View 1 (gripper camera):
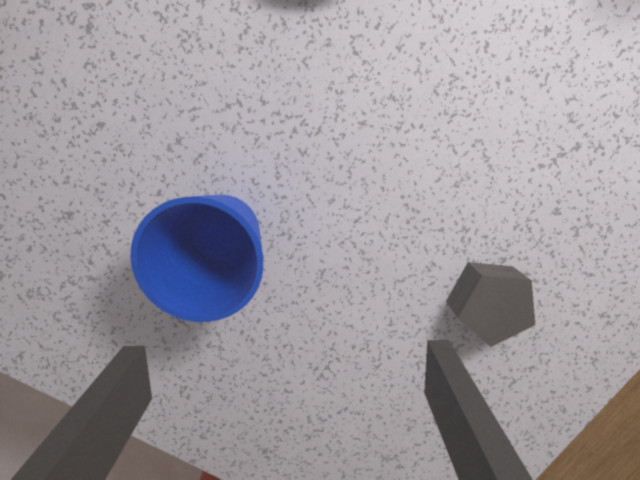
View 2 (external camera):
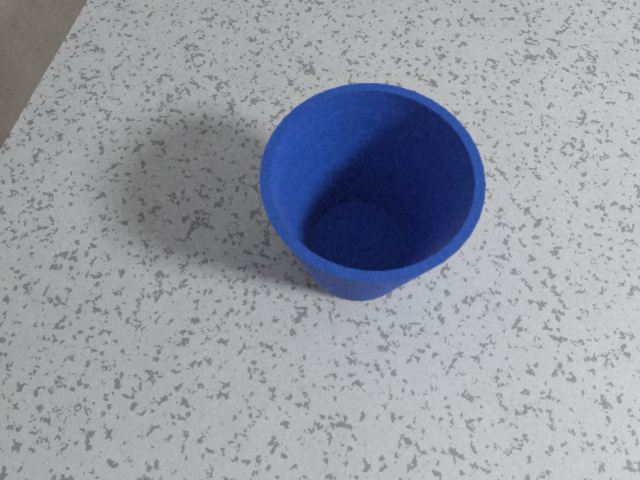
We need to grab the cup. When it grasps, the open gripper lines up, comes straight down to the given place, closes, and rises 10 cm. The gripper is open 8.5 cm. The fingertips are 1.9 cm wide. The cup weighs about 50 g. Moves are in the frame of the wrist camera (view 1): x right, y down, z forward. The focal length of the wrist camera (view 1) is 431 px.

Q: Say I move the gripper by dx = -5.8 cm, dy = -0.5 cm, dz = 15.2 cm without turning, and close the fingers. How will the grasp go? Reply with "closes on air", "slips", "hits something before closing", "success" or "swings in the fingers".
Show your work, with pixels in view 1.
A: Open fingertips: [153, 293] and [281, 291]
Their height above the table: 3.3 cm
Way in: clear.
The fingers overlap it by 3.7 cm from their tips.
They meet a corner or a slope.
That's too steep for friction to hold.
Answer: slips
